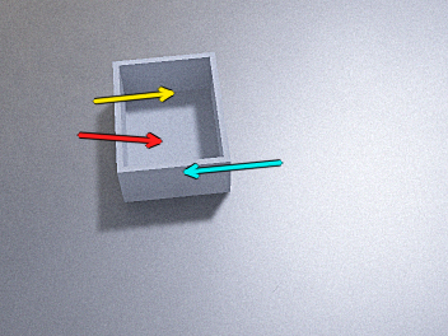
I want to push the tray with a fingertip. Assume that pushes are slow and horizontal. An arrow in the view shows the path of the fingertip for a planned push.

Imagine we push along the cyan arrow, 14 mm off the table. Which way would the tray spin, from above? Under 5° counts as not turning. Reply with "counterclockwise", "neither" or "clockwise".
clockwise

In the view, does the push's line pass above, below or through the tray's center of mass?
Below it

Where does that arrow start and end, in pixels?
From (279, 162) to (186, 171)
